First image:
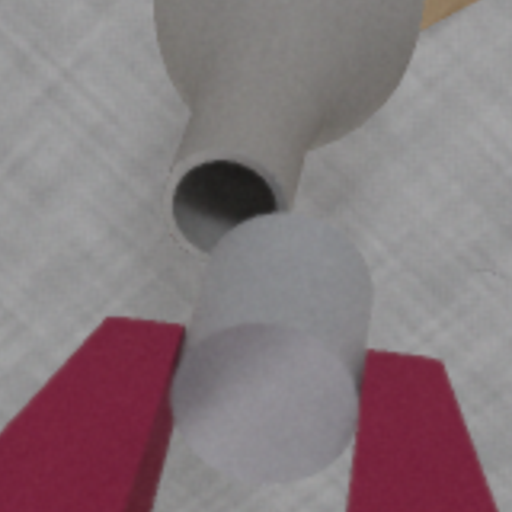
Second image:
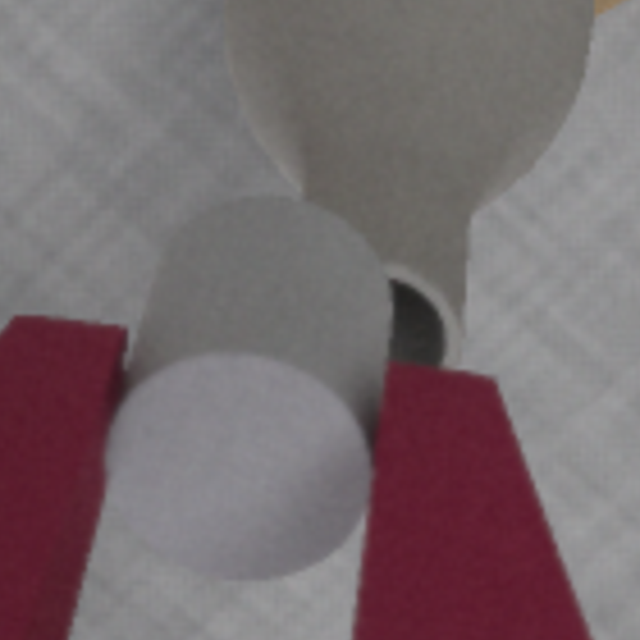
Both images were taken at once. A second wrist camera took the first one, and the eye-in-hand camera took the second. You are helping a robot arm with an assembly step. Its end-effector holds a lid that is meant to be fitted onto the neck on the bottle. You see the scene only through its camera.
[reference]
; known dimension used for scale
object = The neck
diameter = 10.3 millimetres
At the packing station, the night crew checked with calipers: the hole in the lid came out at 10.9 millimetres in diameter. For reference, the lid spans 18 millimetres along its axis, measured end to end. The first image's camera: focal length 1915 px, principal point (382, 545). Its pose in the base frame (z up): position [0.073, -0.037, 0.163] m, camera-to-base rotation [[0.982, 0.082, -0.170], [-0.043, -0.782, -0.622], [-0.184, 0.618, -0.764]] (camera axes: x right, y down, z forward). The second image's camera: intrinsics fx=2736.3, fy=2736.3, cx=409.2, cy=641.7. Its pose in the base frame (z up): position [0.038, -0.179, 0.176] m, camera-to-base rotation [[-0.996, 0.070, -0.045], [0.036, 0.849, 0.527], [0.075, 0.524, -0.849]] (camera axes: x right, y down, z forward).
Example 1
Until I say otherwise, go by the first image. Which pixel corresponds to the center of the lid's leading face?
(288, 289)
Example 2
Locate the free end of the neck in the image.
(224, 209)
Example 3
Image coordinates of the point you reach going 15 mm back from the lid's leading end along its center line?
(268, 385)
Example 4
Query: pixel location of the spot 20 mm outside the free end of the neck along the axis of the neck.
(187, 330)
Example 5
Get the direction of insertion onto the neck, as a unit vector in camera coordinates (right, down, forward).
[0.07, -0.57, 0.82]
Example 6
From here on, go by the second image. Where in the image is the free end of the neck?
(373, 340)
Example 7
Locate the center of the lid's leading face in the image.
(272, 302)
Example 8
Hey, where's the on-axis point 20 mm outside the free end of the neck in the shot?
(353, 529)
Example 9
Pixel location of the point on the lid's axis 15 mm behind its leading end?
(244, 441)
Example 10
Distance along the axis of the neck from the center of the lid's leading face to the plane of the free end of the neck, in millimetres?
4.3 mm
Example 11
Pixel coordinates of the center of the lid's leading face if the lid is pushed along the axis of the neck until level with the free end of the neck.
(278, 266)
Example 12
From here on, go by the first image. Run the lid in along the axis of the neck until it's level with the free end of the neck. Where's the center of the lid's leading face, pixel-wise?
(294, 264)
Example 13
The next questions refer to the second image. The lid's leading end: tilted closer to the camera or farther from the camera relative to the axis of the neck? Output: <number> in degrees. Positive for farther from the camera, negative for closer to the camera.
0
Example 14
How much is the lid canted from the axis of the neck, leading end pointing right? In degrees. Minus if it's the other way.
+1
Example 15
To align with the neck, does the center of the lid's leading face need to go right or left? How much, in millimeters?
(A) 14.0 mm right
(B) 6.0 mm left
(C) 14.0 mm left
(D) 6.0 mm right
D
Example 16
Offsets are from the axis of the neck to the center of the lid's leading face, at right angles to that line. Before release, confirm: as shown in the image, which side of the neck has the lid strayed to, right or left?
Left
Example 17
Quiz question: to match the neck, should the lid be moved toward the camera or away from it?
Away from it
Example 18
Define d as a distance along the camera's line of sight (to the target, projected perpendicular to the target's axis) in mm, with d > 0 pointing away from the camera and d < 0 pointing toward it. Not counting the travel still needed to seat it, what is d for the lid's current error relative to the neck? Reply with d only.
-3.9
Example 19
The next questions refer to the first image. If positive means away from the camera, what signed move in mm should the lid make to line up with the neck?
-3.0 mm
